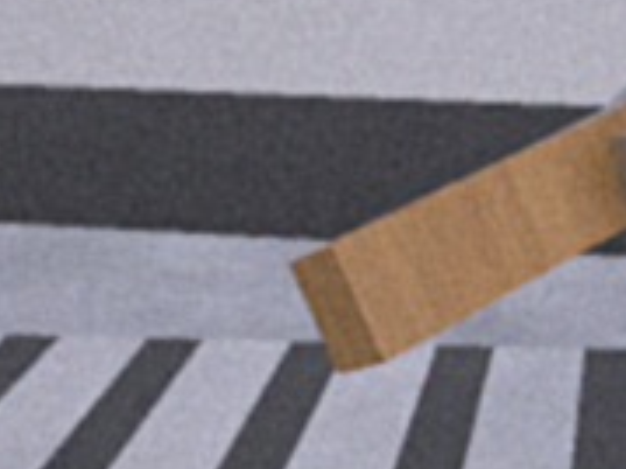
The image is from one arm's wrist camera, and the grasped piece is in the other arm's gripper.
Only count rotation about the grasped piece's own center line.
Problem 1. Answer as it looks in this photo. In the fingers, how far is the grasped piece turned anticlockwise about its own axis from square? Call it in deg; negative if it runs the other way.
9

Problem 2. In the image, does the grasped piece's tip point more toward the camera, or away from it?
Toward

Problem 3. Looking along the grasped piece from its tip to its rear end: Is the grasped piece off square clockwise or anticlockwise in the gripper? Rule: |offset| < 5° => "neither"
Anticlockwise
